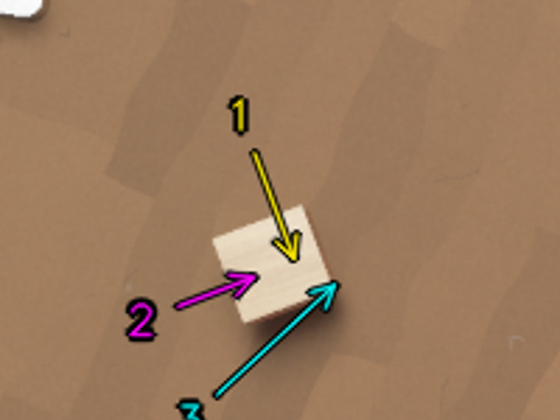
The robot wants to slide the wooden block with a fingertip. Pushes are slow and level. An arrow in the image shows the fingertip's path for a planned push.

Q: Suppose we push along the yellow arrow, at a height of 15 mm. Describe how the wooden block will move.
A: It slides, and turns clockwise by about 35° (seen from above).
